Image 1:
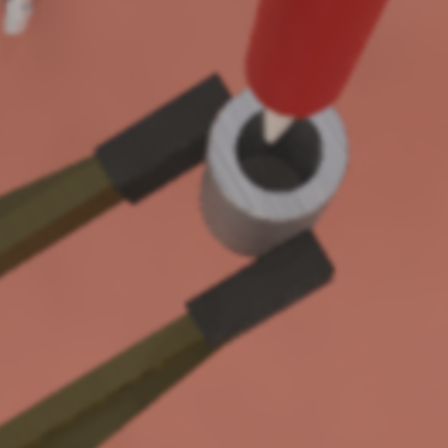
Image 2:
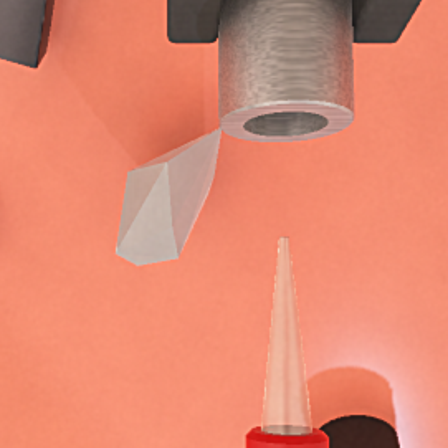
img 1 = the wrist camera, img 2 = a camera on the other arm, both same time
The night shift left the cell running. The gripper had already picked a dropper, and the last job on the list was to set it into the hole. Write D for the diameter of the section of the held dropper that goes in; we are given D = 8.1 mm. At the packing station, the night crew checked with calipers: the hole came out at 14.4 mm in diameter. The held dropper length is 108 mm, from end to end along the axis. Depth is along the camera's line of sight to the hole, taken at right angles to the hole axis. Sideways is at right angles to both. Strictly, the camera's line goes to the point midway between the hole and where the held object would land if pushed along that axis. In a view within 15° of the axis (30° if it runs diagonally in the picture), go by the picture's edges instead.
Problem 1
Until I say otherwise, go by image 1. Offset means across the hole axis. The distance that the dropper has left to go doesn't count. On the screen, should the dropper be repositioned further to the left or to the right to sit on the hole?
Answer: It should be repositioned further to the right.
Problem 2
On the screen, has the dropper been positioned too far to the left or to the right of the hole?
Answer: It has been positioned too far to the left.
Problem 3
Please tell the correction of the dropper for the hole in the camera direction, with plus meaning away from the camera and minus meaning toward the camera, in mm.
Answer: +4.4 mm
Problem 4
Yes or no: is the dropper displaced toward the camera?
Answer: Yes
